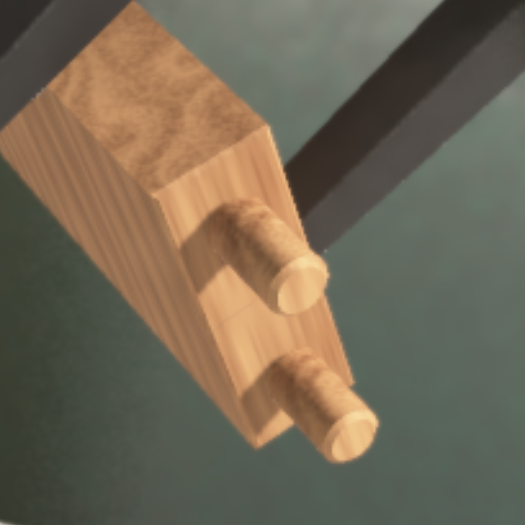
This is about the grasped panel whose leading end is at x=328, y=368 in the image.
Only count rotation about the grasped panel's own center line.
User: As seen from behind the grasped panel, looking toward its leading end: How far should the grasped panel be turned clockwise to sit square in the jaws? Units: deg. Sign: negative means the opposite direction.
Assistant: 19.7
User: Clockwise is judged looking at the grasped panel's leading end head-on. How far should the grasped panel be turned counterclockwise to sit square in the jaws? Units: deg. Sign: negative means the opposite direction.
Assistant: 19.7
